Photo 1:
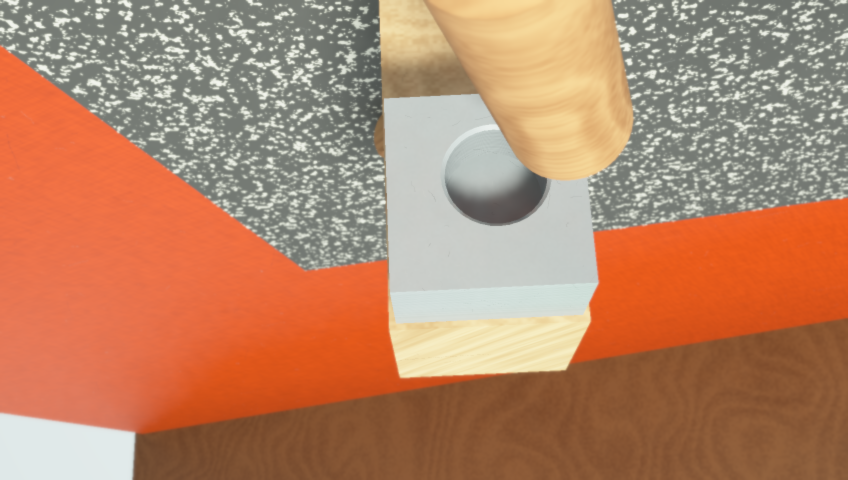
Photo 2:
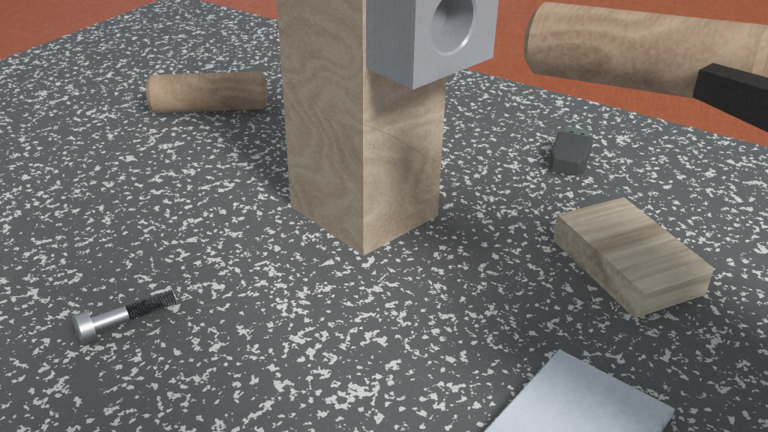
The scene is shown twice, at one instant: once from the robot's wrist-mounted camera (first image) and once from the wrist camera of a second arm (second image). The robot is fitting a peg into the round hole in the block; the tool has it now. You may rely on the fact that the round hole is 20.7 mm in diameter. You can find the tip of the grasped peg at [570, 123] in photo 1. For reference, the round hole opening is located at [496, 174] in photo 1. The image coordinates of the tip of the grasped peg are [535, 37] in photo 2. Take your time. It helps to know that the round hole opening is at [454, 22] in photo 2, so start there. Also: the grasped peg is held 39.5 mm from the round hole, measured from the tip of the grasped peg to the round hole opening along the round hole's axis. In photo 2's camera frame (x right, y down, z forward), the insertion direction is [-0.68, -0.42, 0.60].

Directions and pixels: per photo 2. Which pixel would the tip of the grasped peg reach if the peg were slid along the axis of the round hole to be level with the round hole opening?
[435, 1]
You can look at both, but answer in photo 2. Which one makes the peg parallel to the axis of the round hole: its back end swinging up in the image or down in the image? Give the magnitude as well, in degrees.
11° down
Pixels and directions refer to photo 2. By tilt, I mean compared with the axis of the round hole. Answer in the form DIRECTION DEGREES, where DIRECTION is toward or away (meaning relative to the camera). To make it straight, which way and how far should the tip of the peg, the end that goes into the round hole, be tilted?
away 11
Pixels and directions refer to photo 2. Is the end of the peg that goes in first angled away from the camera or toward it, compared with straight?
toward
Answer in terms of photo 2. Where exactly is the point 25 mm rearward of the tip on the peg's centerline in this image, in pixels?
[622, 48]
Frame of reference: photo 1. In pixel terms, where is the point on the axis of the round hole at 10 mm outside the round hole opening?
[498, 153]
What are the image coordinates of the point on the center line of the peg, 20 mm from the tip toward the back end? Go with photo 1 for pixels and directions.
[551, 75]
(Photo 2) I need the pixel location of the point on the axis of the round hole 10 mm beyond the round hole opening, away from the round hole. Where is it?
[476, 31]
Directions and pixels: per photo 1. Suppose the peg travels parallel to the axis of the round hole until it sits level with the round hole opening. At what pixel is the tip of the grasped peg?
[546, 214]
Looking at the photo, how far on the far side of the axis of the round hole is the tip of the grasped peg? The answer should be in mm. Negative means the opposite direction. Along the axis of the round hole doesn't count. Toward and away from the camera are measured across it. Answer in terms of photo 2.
-12.5
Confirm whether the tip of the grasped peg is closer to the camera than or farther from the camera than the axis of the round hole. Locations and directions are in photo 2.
closer
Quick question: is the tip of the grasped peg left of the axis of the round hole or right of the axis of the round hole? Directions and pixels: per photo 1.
right
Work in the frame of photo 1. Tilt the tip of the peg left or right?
Left
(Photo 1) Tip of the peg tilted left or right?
Right
